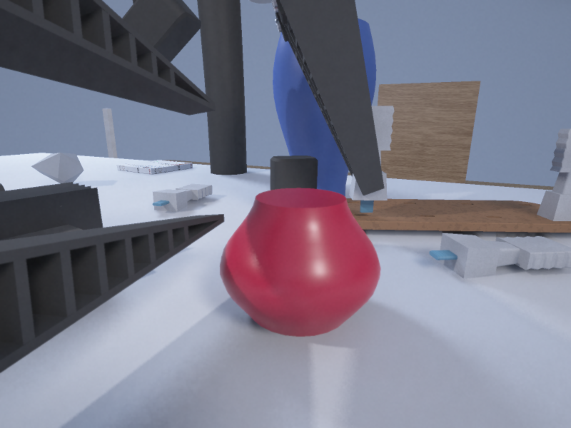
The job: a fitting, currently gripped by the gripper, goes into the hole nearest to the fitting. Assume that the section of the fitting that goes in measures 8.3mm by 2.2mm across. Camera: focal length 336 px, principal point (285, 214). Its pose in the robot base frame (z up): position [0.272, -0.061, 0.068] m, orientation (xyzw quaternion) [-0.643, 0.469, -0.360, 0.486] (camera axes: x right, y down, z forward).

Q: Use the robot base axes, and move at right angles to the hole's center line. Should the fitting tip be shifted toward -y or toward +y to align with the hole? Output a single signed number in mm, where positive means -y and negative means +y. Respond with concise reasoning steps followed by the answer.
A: Move to the right ≈ -3.0 mm, along [0.06, -1.00, 0.00]
Move further from the camera ≈ 1.8 mm, along [1.00, 0.06, 0.00]
y: -3.0 × -1.0 + 1.8 × 0.06 = 3.1 mm
=> -3.1

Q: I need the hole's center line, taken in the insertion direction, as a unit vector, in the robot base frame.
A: [0.00, 0.00, -1.00]

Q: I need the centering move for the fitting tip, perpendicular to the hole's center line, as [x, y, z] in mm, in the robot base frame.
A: [1.6, 3.1, 0.0]

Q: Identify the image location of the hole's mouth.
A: (361, 215)

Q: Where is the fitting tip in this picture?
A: (366, 212)

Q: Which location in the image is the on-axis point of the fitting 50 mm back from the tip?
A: (372, 131)

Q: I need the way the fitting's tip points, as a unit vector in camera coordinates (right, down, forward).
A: [-0.01, 0.96, 0.27]

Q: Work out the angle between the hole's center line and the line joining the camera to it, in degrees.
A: 75°

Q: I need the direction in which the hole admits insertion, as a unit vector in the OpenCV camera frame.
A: [-0.01, 0.96, 0.27]

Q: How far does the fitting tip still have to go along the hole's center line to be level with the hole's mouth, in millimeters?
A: 2.6 mm

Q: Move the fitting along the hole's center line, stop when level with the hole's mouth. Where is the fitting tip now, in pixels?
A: (366, 216)
